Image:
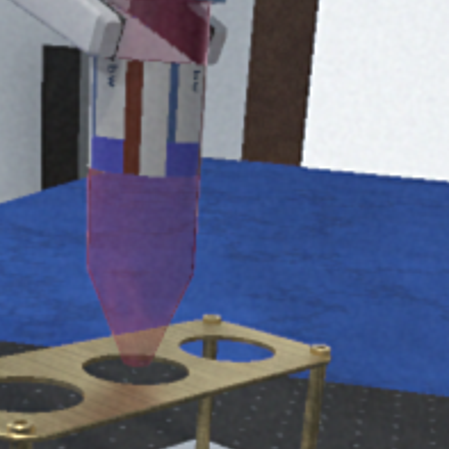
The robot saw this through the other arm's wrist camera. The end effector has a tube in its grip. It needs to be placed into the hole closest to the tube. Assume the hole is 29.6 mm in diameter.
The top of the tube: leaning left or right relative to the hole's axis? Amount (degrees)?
0°
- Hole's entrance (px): (136, 368)
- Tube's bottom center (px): (136, 363)
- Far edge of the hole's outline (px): (136, 354)
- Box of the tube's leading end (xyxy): [123, 359, 149, 366]
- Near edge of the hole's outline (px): (135, 384)
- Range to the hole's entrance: 28.4 cm
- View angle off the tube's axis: 74°
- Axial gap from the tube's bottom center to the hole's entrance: 2 mm
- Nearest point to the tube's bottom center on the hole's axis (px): (136, 362)
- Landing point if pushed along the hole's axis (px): (136, 369)
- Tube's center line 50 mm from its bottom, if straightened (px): (145, 171)
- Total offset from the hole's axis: 1 mm
